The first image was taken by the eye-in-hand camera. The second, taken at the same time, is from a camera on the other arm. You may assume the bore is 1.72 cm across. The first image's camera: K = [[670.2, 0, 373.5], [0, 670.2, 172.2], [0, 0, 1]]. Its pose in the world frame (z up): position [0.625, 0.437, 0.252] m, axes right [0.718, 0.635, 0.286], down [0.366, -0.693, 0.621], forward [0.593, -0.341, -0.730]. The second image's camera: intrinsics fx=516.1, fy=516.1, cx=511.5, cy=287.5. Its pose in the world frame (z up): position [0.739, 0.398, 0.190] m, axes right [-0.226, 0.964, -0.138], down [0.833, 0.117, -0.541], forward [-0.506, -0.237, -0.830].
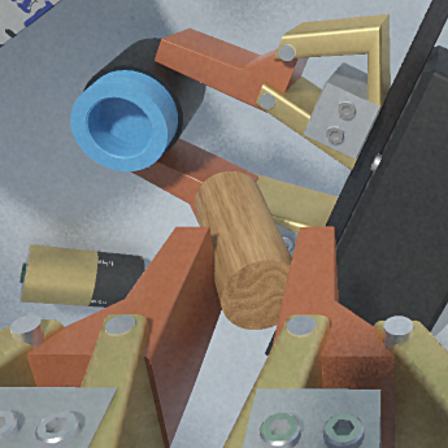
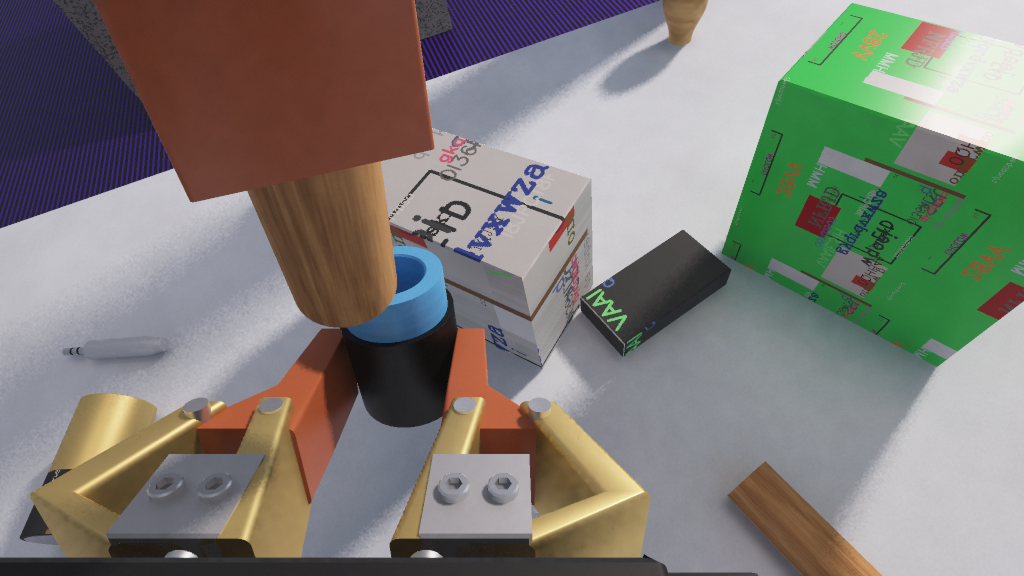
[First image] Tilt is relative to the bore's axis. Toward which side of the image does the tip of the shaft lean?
Left
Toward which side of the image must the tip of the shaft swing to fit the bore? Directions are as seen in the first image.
Right
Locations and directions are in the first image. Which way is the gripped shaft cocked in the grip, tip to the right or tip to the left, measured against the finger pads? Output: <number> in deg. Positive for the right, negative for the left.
-22
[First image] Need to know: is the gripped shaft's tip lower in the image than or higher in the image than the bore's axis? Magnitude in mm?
Lower, 11.0 mm
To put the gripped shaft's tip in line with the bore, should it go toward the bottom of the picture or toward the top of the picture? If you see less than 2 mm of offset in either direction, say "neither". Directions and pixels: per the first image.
Up
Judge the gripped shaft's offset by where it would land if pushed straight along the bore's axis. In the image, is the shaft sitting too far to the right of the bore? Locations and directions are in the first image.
Yes
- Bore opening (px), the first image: [119, 128]
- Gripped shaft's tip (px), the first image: [228, 201]
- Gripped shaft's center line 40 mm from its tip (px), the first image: [261, 291]
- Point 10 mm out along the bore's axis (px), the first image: [106, 143]
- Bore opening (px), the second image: [389, 273]
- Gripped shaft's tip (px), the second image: [346, 284]
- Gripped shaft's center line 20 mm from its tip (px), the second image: [322, 197]
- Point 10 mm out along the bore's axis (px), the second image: [381, 238]
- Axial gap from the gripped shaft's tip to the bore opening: 20.9 mm
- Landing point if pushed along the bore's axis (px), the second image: [371, 374]
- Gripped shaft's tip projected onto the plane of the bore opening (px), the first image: [243, 165]
